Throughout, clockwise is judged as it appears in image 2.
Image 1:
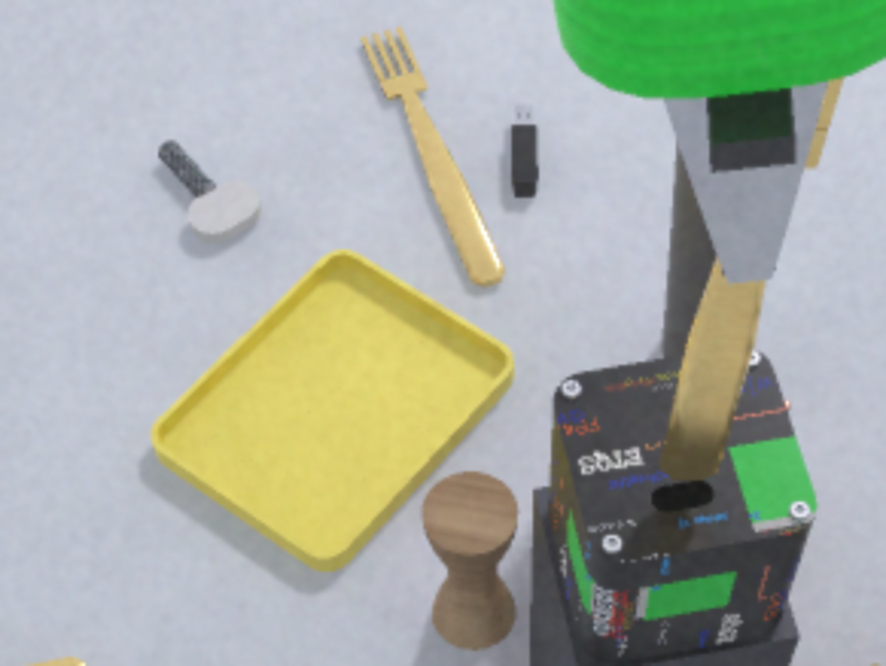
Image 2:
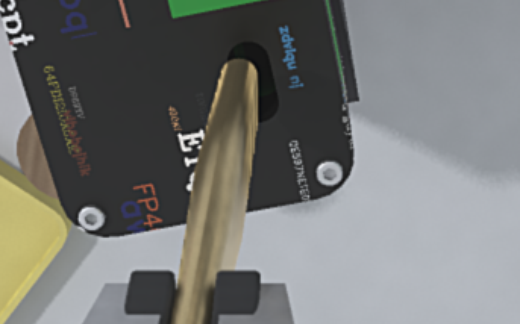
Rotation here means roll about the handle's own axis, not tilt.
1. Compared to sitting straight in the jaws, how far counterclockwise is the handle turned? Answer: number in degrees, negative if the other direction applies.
0

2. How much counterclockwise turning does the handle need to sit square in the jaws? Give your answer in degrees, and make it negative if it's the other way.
0
